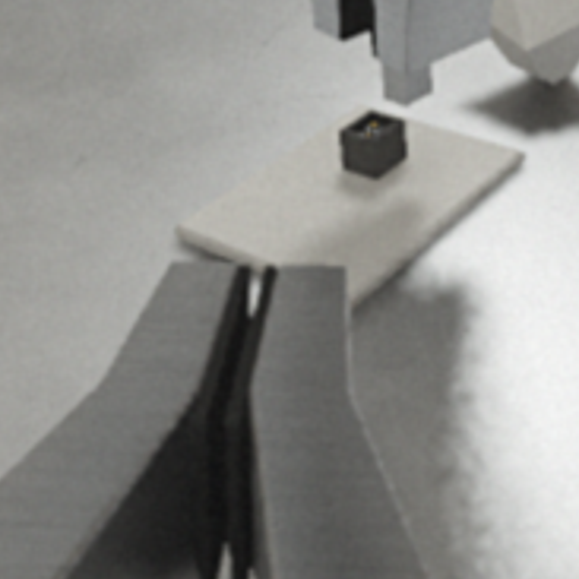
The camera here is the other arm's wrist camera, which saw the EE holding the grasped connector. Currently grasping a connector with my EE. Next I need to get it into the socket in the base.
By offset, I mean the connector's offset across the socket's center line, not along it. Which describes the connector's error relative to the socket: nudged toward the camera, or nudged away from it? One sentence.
It's nudged toward the camera.
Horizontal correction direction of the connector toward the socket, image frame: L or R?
L
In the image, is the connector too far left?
No
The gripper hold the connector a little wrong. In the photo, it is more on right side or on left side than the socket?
Right side
